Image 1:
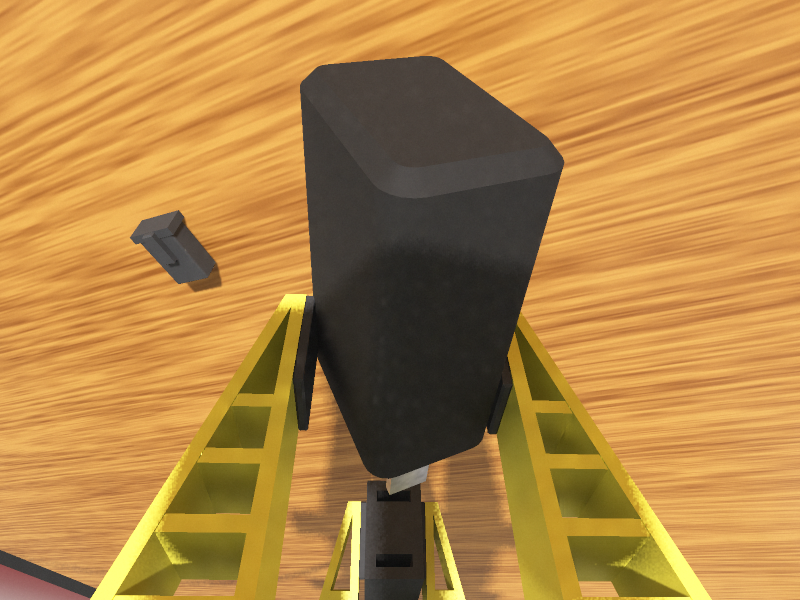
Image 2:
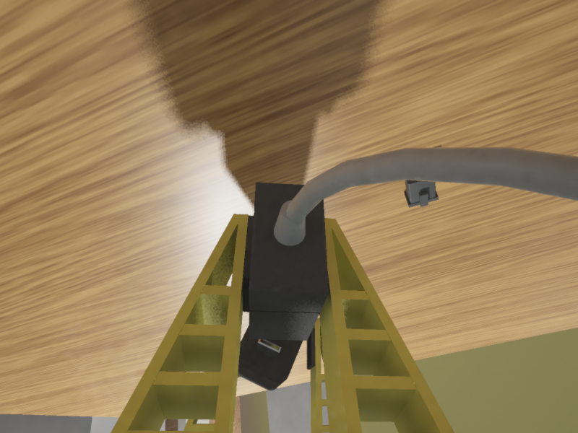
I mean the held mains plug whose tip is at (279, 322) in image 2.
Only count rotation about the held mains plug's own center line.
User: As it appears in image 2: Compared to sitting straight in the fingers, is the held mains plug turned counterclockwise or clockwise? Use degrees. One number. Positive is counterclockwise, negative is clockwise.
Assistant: -23
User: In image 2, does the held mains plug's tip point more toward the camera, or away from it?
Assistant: Toward
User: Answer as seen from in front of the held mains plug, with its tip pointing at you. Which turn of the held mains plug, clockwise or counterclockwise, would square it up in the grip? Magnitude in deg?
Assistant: Counterclockwise, 23°
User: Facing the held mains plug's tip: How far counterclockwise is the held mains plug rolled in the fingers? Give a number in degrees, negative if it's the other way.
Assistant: -23
